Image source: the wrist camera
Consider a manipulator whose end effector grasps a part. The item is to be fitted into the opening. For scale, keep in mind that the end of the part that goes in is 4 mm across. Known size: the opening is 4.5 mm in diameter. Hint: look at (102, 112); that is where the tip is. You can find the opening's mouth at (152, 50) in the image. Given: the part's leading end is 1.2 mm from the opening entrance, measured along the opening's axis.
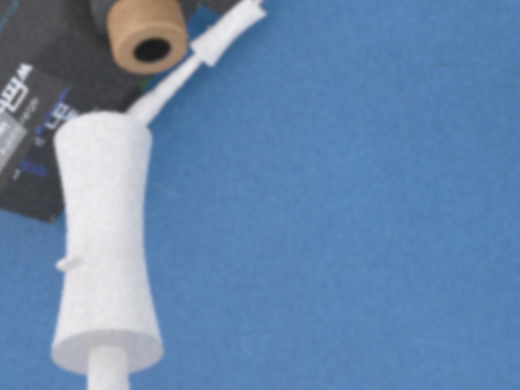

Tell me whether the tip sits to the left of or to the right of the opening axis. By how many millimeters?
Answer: Left, 7.4 mm
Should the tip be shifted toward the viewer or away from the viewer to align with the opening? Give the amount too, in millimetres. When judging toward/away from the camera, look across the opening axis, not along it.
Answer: Toward, 8.2 mm
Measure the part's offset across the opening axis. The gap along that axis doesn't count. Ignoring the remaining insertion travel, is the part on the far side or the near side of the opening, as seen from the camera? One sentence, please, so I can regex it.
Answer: It is on the far side.
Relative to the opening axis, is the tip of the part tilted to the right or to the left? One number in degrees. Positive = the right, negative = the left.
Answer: 7
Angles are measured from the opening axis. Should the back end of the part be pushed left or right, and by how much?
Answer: Right, 7°
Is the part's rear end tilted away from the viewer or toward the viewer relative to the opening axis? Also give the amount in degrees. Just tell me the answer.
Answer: 0 degrees
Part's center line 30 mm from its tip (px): (107, 335)
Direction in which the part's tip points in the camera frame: [-0.06, -0.79, 0.61]
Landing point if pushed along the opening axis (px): (101, 104)
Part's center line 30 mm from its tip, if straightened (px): (143, 330)
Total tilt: 7 degrees
